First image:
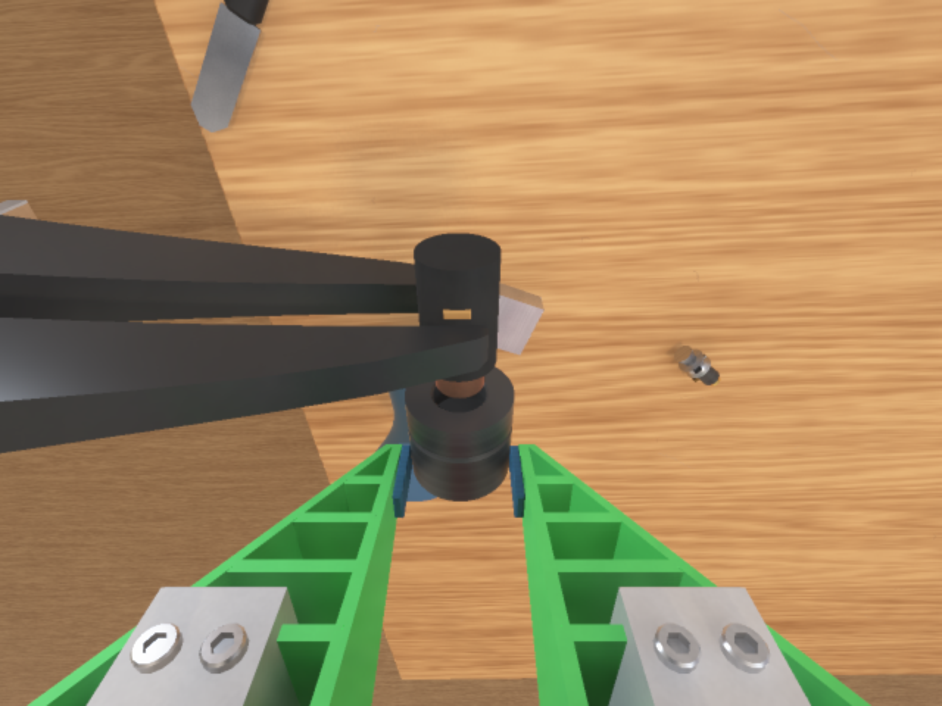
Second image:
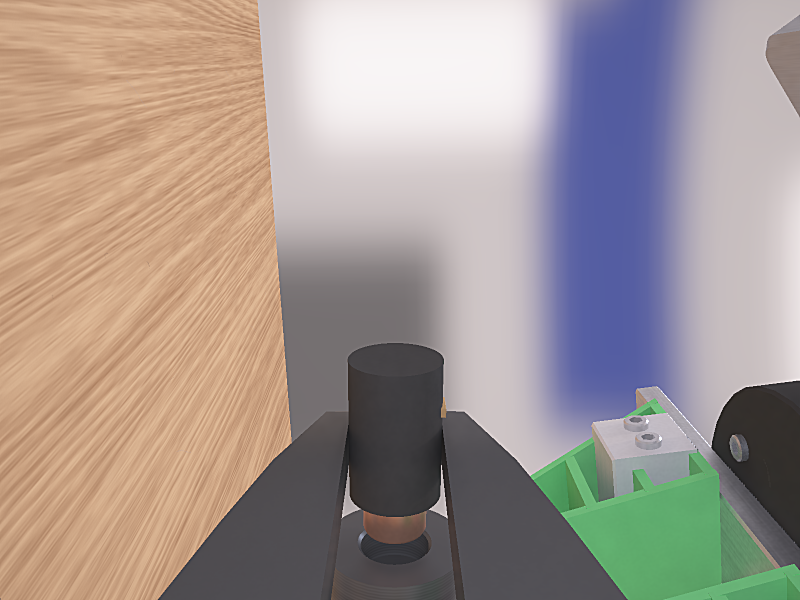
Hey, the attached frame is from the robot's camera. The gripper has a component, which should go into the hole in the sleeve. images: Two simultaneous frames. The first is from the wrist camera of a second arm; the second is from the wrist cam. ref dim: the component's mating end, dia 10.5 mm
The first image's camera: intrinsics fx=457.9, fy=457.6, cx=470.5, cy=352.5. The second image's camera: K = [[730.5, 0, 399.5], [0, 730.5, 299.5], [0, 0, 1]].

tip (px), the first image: (460, 382)
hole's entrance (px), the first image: (459, 392)
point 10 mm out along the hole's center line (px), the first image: (458, 355)
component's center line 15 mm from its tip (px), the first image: (458, 322)
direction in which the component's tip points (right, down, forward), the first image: [0.00, 0.79, 0.61]
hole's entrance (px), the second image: (394, 541)
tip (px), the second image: (394, 526)
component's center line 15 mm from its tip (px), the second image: (395, 445)
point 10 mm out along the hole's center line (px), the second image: (394, 488)
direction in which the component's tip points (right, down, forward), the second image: [-0.01, 0.96, 0.27]
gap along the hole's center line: 3 mm
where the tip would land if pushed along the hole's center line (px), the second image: (394, 541)
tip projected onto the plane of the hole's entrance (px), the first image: (460, 392)
